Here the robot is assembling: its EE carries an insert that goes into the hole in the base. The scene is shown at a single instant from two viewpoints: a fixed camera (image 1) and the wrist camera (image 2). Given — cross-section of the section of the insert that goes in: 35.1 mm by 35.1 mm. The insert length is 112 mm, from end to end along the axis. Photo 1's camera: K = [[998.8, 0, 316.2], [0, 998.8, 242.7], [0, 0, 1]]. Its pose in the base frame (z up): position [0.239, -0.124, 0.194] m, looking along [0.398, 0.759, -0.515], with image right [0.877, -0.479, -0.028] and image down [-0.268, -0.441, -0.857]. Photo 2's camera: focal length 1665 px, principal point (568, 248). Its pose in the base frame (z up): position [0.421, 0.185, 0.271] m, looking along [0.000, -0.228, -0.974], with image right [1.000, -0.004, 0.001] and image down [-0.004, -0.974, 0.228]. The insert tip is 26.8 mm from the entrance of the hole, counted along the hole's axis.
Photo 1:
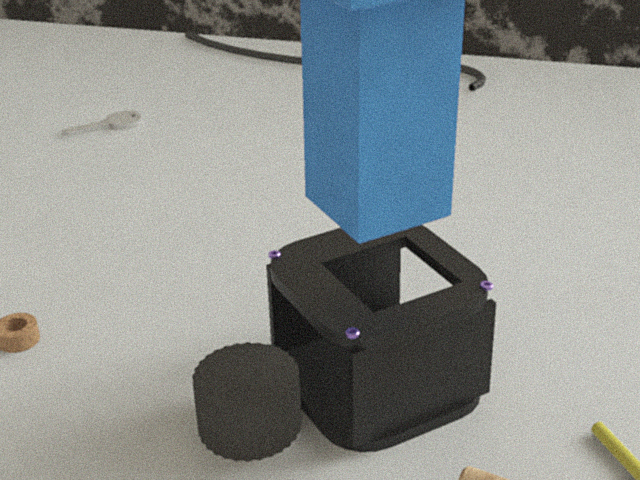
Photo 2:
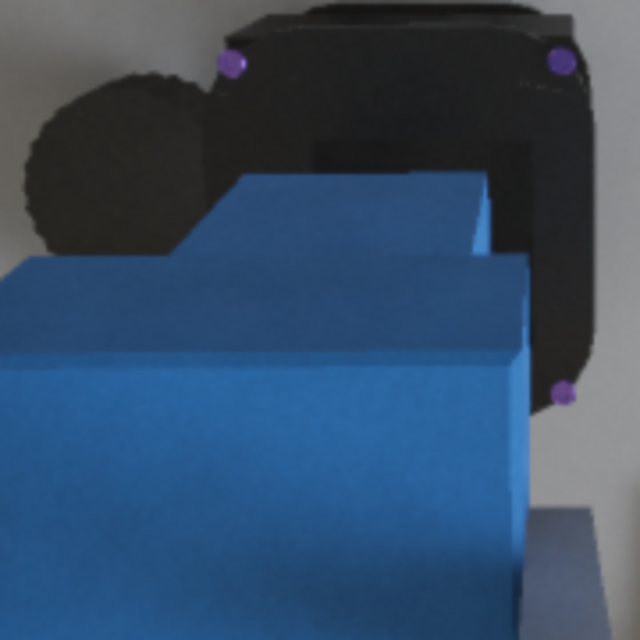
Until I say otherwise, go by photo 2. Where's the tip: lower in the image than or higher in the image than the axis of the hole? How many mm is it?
Higher, 0.1 mm

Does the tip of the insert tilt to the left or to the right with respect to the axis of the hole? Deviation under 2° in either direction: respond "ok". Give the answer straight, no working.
ok
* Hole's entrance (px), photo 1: (390, 272)
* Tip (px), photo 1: (376, 208)
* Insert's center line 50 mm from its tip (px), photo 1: (379, 65)
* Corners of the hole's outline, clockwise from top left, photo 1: (320, 262), (405, 236), (463, 281), (373, 312)
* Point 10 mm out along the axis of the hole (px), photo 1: (390, 247)
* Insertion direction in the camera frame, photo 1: [0.03, 0.86, 0.51]
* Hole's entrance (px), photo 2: (423, 248)
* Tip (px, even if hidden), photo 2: (371, 288)
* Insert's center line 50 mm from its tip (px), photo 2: (326, 398)
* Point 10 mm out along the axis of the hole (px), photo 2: (418, 262)
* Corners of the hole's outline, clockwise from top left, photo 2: (310, 140), (532, 139), (534, 352), (318, 353)
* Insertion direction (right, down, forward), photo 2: [0.00, -0.23, 0.97]
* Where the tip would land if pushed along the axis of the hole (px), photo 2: (389, 247)
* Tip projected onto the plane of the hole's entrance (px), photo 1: (376, 276)
